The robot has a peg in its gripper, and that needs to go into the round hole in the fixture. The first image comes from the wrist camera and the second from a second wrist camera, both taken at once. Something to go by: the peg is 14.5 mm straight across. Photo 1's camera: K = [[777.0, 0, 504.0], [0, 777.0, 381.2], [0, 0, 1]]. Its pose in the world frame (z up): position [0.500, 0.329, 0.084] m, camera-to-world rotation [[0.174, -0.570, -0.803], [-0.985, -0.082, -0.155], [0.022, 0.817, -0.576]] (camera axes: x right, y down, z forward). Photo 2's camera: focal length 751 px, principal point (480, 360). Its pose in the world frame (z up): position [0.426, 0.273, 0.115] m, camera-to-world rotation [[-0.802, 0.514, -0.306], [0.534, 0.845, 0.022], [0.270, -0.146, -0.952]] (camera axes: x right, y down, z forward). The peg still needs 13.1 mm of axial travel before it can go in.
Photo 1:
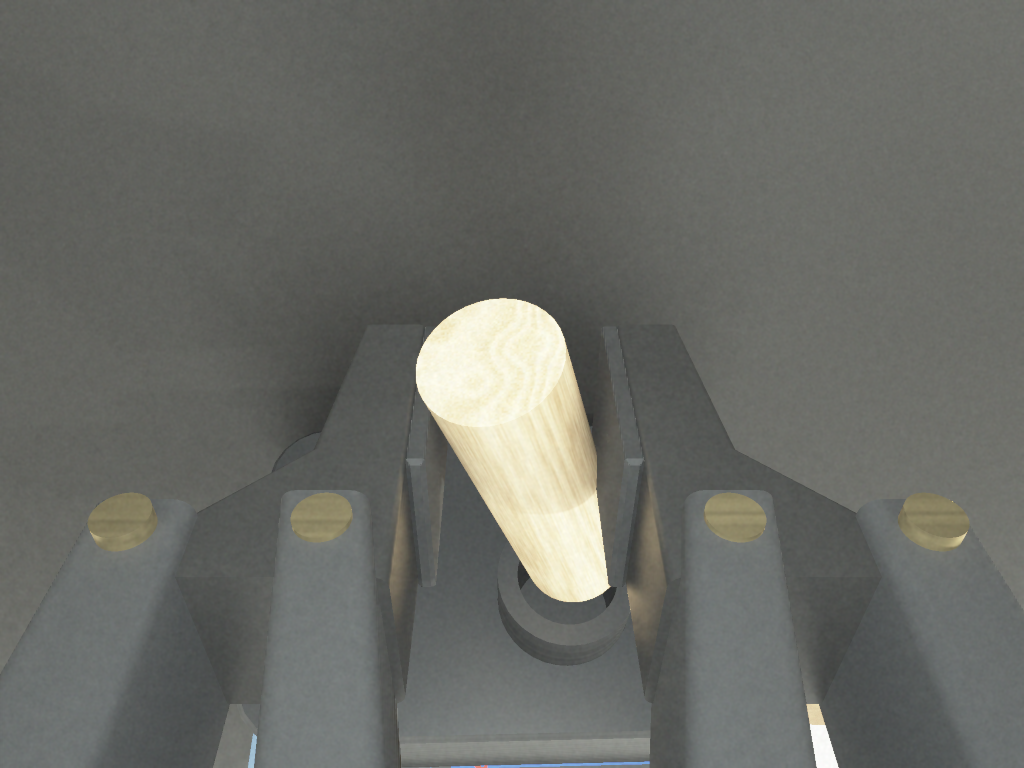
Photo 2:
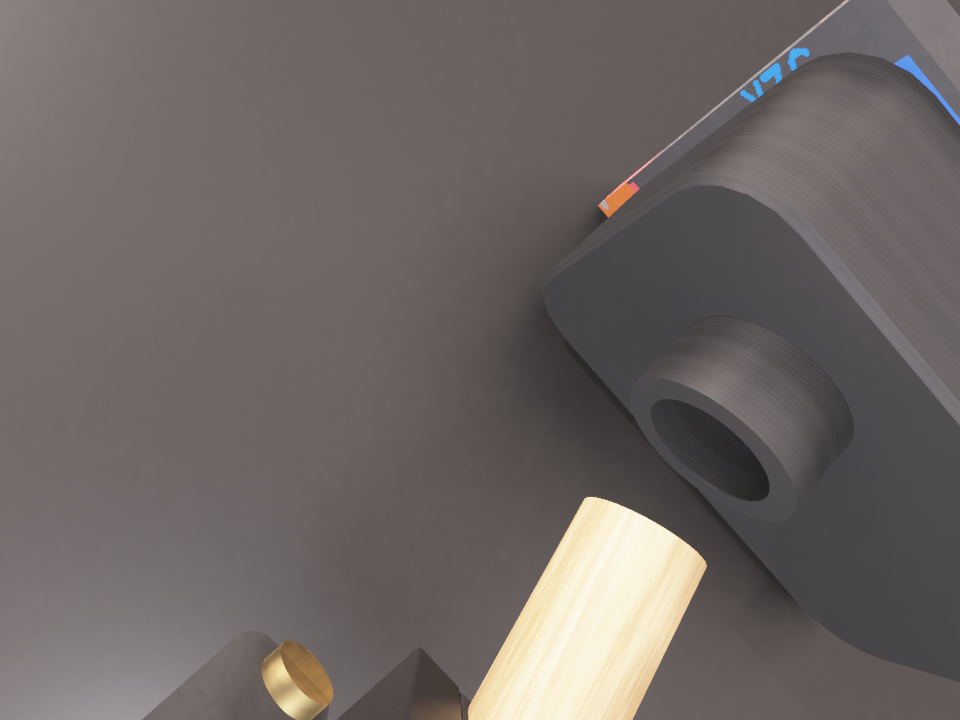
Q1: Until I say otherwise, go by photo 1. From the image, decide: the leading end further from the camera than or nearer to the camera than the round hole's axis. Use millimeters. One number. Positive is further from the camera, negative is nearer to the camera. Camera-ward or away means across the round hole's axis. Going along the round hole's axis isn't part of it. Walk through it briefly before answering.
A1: Photo 1: leading end at (574, 553), round hole at (567, 574)
Photo 2: leading end at (643, 533), round hole at (707, 450)
Let g be the gap along the axis, d the offset away from photo 1's camera, and s the offset to the right in photo 1
s ≈ 0.4 mm
In photo 1 it looks 3.2 mm out along the axis: 0.37 g + 0.93 d = 3.2
In photo 2 it looks 11.2 mm out along the axis: 0.91 g + 0.33 d - 0.24 s = 11.2
Solving: g = 13.0 mm, d = -1.8 mm
Answer: -1.8

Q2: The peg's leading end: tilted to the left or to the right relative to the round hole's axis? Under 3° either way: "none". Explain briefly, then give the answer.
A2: Leading end at (574, 553)
50 mm back along its center line: (490, 361)
If it were straight, that would be at (613, 341)
The difference has a component of 116.9 px to the left
At about 10.69 px/mm, that's 116.9 / 10.69 = 10.9 mm
Its rear end leans asin(10.9 / 50) = 13° that way, so its leading end points to the right
Answer: Right

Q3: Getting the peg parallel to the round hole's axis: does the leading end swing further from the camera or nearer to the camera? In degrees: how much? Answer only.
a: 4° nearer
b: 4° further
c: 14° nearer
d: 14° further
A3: a
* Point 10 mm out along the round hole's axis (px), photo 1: (571, 549)
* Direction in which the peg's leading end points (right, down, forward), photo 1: [0.23, 0.54, 0.81]
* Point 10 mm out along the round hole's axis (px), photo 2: (652, 512)
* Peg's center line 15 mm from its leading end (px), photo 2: (576, 661)
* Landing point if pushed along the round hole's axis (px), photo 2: (715, 450)
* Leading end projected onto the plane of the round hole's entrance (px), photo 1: (568, 585)
